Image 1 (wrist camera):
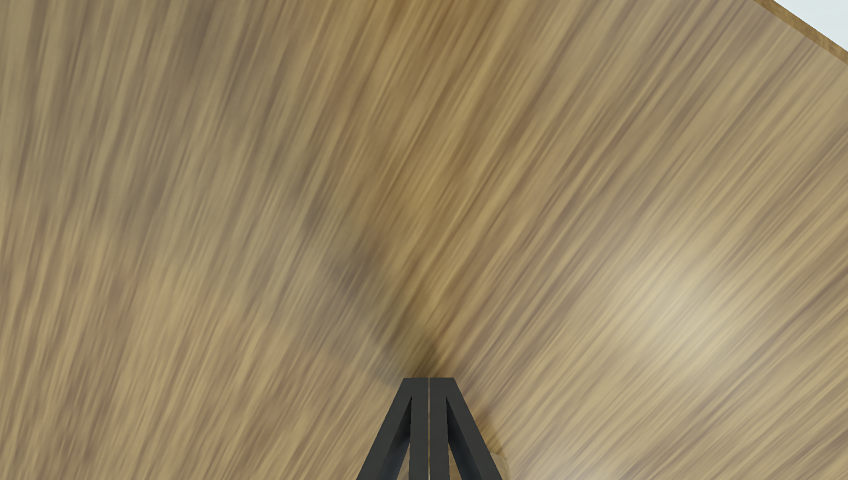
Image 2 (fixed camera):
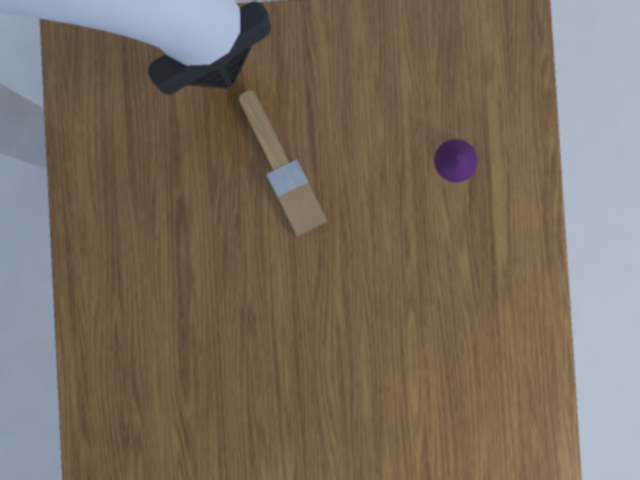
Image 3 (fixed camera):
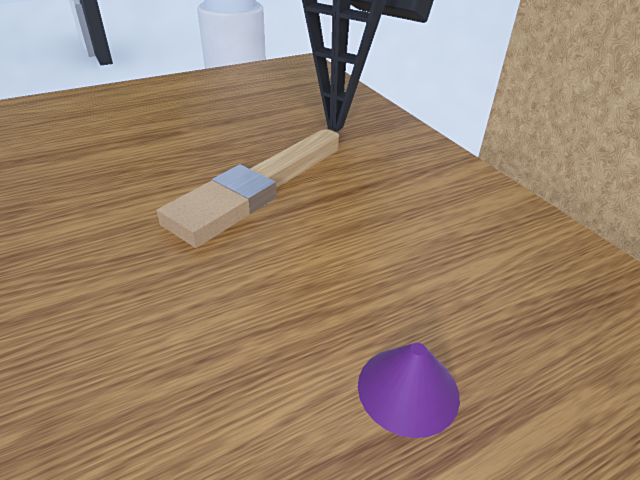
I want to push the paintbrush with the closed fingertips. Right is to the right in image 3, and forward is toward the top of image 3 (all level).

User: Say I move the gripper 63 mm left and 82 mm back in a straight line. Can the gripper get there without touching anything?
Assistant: No.
